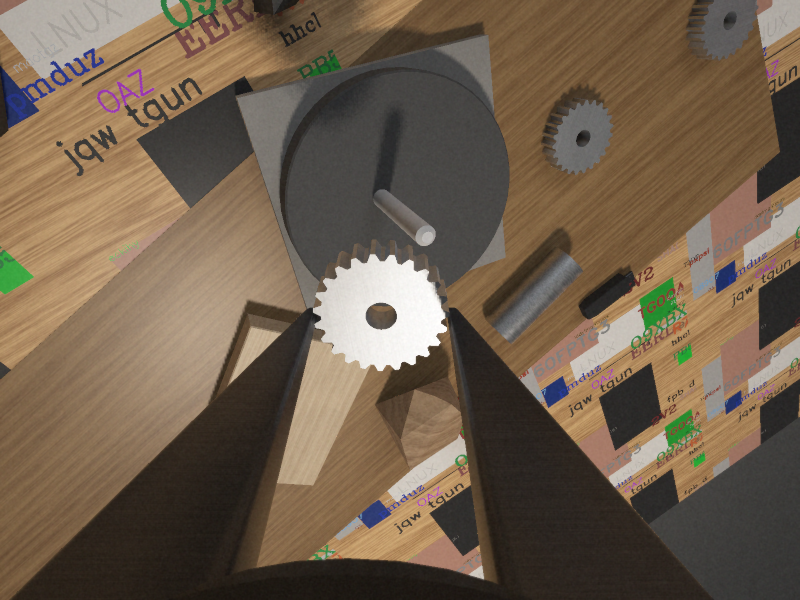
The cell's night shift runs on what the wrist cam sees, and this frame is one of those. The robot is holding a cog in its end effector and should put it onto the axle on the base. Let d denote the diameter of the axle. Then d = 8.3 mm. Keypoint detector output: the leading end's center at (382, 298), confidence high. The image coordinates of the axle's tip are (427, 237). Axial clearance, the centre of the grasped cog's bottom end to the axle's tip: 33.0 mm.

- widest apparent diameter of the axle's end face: 12 px
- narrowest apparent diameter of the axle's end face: 10 px
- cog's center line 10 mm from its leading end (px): (381, 315)
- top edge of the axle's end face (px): (427, 231)
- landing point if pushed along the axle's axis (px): (352, 258)
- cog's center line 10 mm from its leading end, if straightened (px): (393, 314)

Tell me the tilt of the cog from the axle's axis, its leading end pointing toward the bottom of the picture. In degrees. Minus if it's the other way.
-1

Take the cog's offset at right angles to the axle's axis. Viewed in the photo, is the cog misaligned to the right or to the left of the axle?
Left

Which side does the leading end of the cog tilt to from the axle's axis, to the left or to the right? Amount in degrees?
right, 21 deg

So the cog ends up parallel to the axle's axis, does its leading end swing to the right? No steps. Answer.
no

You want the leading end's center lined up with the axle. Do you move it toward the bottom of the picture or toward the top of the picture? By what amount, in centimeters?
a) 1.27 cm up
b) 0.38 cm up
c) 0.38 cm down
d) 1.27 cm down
b

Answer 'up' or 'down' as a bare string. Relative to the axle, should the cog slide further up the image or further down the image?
up
